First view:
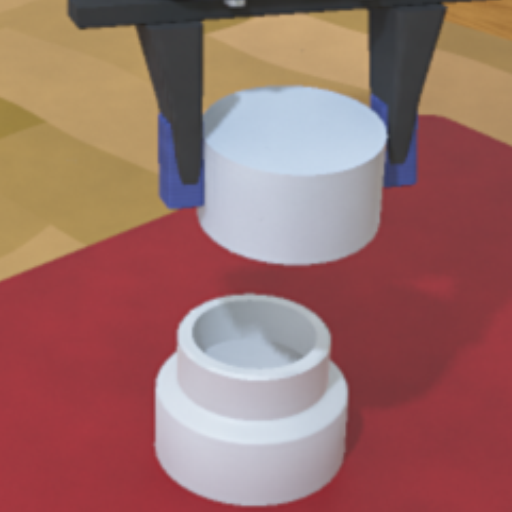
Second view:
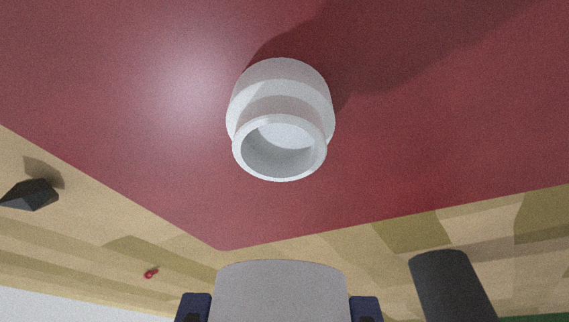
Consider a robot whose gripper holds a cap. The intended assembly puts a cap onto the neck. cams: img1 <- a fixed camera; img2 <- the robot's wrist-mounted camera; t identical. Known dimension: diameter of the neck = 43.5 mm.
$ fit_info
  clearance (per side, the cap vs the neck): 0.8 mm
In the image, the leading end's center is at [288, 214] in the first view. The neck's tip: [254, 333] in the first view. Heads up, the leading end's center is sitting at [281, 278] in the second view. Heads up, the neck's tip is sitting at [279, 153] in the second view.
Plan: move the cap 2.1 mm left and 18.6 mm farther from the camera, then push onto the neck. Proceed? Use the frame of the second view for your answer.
Not yet. That move goes the wrong way. Tilt the cap's back end 3° closer to the camera, pivoting on its leading end. Shift the cap 2.1 mm left and 18.6 mm closer to the camera. Then guide it straight on.
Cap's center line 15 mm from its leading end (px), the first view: [291, 165]
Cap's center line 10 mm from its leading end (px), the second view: [280, 309]
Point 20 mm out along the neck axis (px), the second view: [278, 189]
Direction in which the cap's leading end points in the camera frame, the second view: [0.02, -0.77, 0.64]
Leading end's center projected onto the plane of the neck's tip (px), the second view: [283, 179]
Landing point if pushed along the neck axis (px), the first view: [280, 369]
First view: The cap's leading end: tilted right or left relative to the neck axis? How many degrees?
0°
